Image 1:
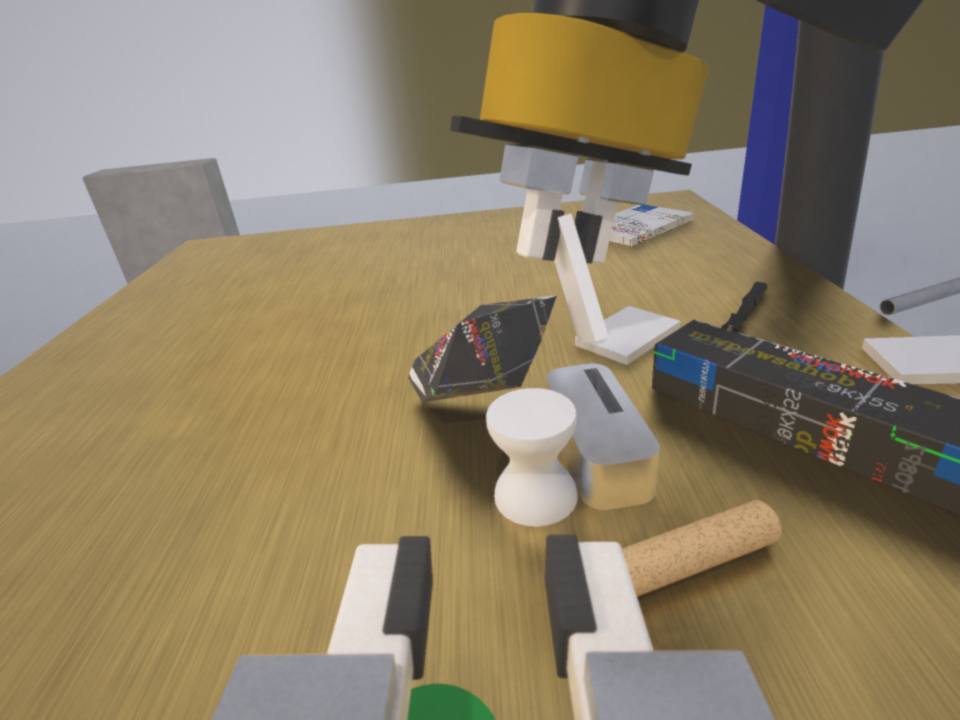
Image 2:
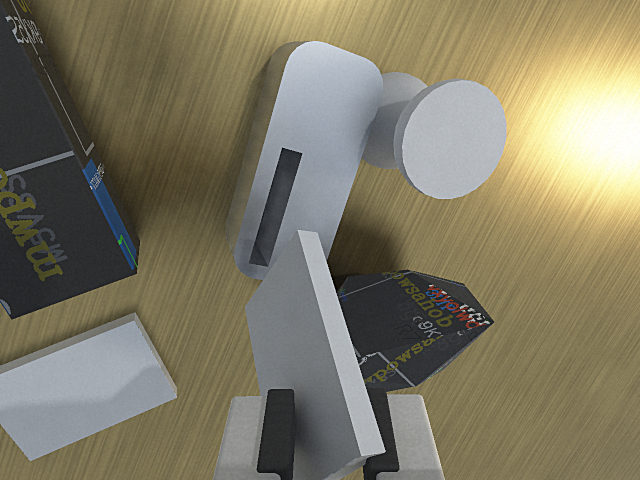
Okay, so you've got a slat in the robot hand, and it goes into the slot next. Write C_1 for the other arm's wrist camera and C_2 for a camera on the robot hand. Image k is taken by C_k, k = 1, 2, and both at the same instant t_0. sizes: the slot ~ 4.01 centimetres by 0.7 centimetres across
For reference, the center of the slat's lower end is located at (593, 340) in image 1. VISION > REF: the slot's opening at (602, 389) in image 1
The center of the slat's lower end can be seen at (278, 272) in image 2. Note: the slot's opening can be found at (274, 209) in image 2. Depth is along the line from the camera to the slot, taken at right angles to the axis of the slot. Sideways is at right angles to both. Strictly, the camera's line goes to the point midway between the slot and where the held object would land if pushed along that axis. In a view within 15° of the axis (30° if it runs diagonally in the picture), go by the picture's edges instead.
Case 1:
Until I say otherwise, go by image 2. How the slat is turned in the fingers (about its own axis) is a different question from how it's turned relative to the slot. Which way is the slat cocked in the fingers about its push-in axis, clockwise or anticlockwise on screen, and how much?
clockwise, 29°
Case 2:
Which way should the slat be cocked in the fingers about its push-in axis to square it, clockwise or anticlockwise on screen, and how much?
anticlockwise, 29°
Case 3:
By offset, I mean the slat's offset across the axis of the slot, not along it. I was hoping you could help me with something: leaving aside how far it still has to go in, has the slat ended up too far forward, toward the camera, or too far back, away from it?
back
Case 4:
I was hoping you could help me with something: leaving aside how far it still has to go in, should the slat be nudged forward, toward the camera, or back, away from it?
forward
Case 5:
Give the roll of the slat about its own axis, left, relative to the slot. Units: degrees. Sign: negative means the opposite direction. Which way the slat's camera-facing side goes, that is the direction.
-1
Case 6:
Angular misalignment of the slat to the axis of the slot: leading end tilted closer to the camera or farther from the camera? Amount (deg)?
Closer, 28 degrees
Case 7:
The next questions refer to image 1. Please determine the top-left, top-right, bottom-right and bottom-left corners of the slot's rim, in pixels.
(583, 369), (596, 367), (624, 411), (609, 413)
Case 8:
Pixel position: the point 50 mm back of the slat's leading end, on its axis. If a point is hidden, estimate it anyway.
(563, 241)
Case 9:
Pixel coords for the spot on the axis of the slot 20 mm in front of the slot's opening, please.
(603, 353)
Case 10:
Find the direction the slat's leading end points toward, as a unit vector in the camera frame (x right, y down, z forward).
[0.29, 0.96, 0.01]
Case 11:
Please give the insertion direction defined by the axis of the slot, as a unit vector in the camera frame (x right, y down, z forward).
[0.09, 0.87, 0.49]
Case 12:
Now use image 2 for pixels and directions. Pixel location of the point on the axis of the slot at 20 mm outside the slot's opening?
(289, 230)
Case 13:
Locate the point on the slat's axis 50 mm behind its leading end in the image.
(318, 444)
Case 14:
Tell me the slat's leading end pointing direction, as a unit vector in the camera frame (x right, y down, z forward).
[-0.24, -0.78, 0.57]
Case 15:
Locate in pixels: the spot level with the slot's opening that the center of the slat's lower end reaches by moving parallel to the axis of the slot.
(265, 247)
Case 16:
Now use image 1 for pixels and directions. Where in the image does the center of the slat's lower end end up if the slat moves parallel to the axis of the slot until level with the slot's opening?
(592, 375)
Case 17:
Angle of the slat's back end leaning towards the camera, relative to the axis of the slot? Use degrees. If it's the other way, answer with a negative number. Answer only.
-26
